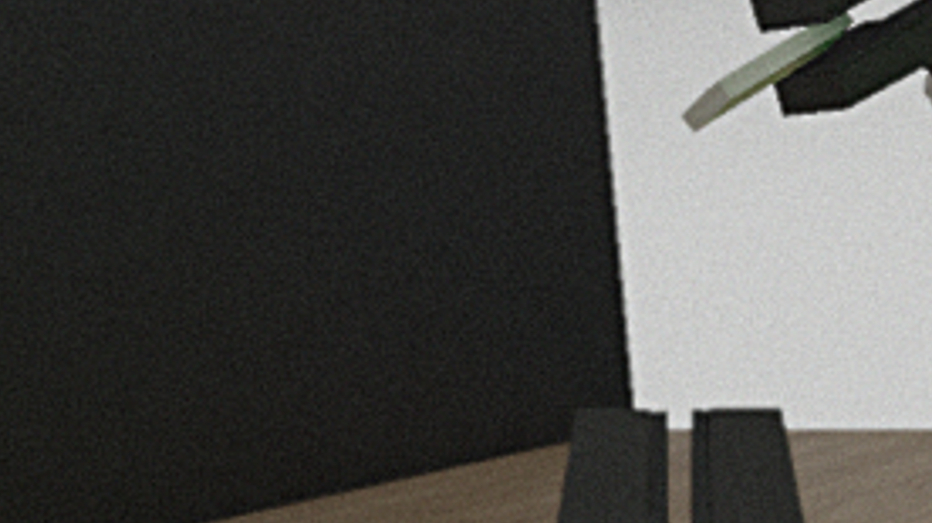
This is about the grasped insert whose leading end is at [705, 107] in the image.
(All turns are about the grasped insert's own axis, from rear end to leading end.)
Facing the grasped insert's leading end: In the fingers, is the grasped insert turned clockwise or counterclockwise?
counterclockwise

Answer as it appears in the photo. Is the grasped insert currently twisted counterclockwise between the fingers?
yes

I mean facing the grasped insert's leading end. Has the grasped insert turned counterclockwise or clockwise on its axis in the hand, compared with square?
counterclockwise

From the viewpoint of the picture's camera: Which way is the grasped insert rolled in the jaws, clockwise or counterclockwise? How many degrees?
28° counterclockwise
